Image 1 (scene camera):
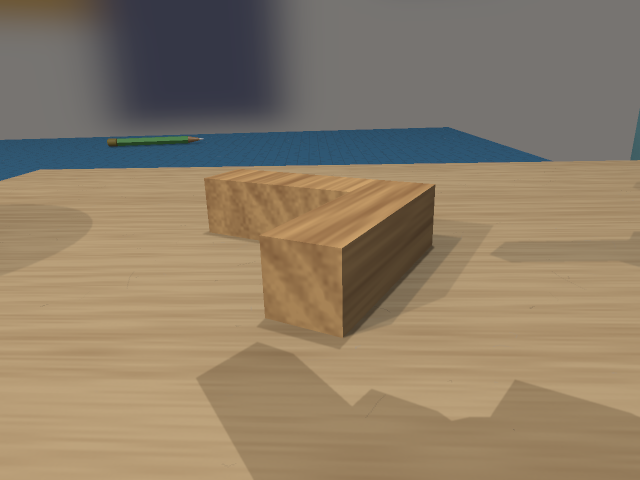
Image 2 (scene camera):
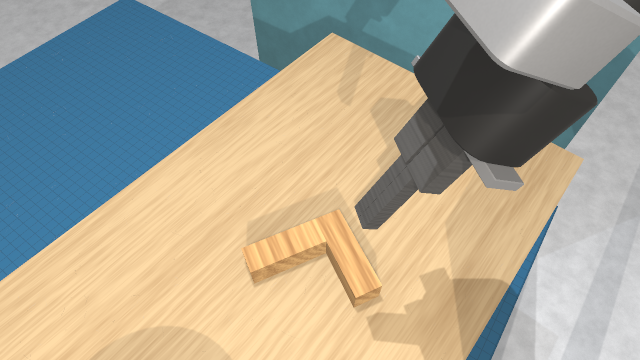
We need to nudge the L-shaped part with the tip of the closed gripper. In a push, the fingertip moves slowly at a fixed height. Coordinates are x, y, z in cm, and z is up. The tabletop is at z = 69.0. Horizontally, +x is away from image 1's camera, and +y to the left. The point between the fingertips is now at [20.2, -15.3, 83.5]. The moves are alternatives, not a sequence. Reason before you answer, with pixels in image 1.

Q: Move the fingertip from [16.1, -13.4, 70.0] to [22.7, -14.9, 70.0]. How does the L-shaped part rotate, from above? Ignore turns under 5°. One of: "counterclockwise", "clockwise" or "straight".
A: Center of mass: [323, 223]
Path: [200, 348] to [284, 251]
Looking along the push, its line passes 0.9 cm left of the center of mass.
The fingertip meets that side 44° from head-on, so it slides along it, and the force ends up near the center of mass.
Answer: straight

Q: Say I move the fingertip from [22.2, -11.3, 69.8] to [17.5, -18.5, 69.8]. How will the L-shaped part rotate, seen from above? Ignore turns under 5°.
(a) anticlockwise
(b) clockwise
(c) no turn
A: Center of mass: [323, 223]
Path: [183, 262] to [407, 321]
Looking along the push, its line passes 5.0 cm right of the center of mass.
Pushing on the right turns it counterclockwise.
Answer: a

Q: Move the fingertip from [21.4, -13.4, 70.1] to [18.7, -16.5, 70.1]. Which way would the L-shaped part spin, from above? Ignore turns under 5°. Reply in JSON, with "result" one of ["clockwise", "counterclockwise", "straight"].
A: Center of mass: [323, 223]
Path: [236, 261] to [332, 294]
Looking along the push, its line passes 4.6 cm right of the center of mass.
Pushing on the right turns it counterclockwise.
Answer: {"result": "counterclockwise"}
